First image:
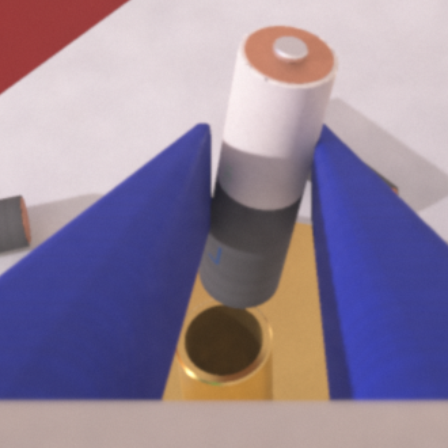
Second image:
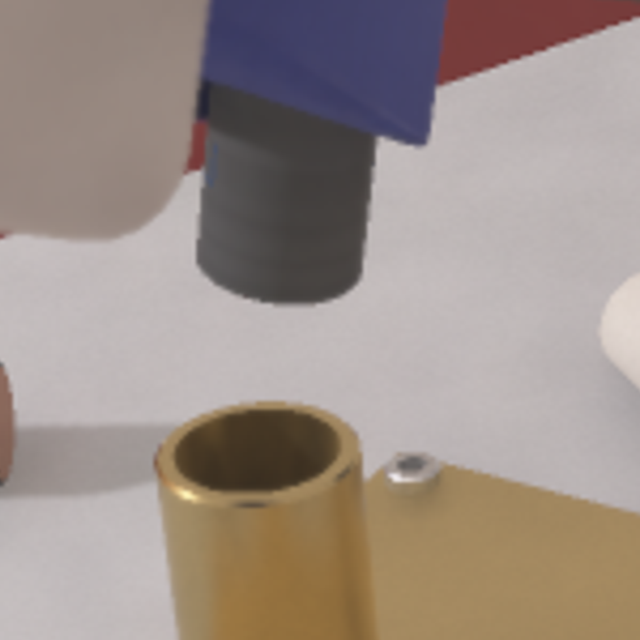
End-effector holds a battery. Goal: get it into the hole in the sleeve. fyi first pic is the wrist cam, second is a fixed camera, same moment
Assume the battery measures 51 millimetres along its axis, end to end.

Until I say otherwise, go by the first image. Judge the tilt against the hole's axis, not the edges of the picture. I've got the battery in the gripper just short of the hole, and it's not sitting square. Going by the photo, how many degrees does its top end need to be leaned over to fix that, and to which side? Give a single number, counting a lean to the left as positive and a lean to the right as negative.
10°
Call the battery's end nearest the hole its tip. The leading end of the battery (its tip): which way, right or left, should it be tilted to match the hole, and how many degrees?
Right, 10°
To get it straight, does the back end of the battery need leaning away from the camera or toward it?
Toward the camera
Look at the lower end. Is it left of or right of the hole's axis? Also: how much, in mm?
Right, 3.6 mm
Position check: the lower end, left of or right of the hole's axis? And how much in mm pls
Right, 3.6 mm
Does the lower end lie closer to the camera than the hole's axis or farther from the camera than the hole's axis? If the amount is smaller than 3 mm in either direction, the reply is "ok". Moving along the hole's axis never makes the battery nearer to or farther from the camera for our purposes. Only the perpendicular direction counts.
ok
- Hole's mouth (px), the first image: (223, 338)
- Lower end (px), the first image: (239, 275)
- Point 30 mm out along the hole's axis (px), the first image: (216, 239)
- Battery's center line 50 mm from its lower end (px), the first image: (289, 53)
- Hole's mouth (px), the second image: (257, 450)
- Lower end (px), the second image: (279, 267)
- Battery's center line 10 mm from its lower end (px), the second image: (289, 166)
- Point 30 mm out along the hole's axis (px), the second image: (224, 152)
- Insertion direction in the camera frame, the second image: [-0.03, 0.84, 0.54]
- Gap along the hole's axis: 18.8 mm
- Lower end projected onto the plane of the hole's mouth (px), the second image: (298, 449)
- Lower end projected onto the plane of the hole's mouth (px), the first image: (242, 334)
